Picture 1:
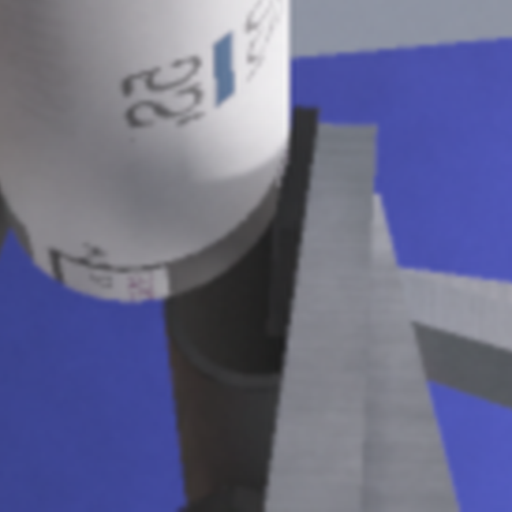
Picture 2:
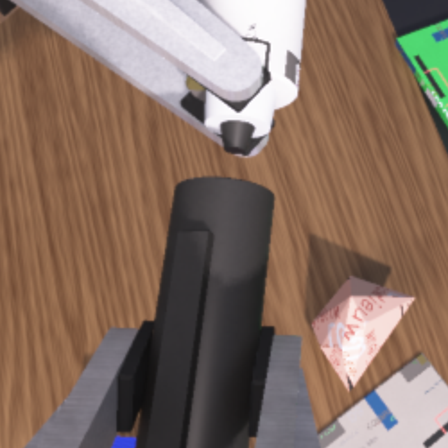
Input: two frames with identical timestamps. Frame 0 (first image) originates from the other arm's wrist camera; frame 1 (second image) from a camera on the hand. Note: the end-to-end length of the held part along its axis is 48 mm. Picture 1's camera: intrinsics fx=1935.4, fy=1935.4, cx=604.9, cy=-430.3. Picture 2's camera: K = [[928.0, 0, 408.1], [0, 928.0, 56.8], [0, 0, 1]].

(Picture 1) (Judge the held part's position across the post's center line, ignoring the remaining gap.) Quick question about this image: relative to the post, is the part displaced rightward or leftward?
It's displaced rightward.
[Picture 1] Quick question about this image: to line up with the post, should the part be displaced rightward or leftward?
It should be displaced leftward.
